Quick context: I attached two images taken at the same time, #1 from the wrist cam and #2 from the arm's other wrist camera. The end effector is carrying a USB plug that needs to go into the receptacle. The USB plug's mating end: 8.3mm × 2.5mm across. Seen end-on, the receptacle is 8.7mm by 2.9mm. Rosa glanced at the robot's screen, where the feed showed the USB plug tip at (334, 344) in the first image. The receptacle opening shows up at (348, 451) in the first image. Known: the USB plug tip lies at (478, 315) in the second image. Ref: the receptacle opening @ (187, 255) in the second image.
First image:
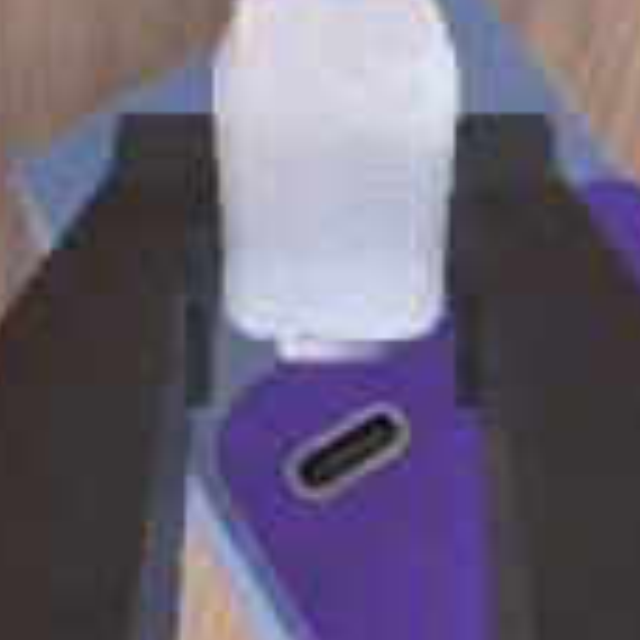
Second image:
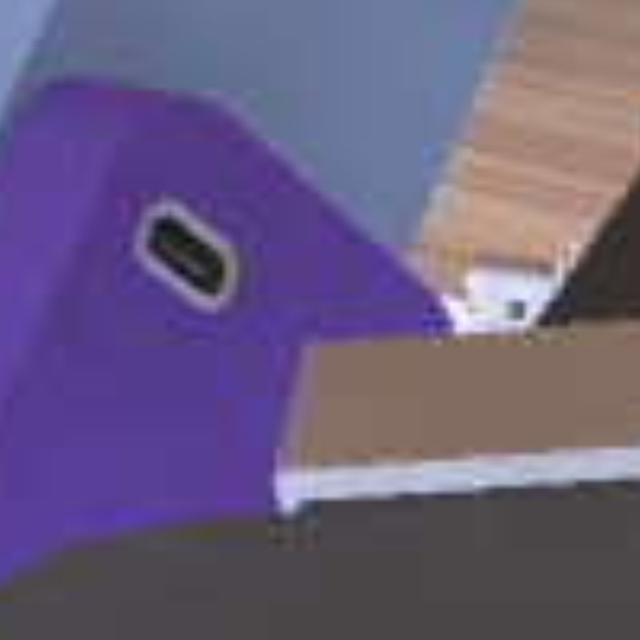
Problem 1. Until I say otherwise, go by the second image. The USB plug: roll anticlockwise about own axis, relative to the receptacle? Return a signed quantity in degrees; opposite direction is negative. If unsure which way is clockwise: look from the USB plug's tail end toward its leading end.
-32

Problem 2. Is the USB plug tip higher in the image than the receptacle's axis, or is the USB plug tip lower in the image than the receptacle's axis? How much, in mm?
0 mm

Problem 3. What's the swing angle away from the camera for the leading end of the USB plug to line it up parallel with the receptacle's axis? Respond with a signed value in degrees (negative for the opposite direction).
8
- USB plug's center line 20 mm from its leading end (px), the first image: (335, 184)
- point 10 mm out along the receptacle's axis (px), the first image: (341, 405)
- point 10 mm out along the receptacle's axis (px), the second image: (317, 282)
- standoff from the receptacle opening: 22 mm
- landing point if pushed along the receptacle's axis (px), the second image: (189, 256)
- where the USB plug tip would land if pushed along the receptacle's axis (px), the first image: (349, 450)

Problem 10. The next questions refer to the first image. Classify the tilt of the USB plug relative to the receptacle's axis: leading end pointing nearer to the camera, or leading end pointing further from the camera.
nearer
